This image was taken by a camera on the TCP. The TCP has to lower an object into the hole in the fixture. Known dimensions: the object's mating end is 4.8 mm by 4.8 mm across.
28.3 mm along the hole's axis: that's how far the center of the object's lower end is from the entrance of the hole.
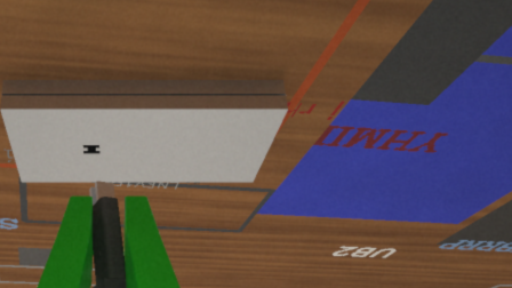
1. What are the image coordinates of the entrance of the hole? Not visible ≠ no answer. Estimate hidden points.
(91, 149)

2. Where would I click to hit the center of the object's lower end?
(101, 186)

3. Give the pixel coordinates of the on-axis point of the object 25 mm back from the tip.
(110, 277)

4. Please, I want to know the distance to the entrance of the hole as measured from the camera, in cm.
18.7 cm

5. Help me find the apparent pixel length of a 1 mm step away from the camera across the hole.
1.6

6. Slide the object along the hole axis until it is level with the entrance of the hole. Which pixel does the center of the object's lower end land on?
(101, 96)

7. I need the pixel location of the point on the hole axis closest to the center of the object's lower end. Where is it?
(90, 229)

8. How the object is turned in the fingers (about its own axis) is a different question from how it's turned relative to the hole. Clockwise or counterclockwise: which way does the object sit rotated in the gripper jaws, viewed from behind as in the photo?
Clockwise

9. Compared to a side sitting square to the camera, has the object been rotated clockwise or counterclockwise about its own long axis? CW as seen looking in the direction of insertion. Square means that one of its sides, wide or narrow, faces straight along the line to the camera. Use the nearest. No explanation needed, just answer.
Clockwise

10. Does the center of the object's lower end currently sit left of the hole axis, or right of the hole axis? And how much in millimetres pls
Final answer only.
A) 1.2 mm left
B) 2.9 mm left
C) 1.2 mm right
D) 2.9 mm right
D

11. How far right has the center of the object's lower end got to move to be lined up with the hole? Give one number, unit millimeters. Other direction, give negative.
-2.9

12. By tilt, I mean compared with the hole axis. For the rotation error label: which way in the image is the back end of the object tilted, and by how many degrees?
Right, 6°

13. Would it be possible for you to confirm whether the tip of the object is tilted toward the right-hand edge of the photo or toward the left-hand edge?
It is tilted toward the left-hand edge.

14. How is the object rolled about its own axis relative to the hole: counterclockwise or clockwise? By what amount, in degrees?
Hard to tell from this view: probably between 34° clockwise and 5° clockwise. A closer look or another angle would help.

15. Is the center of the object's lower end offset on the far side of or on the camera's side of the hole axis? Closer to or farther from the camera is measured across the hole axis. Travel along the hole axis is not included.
Camera's side
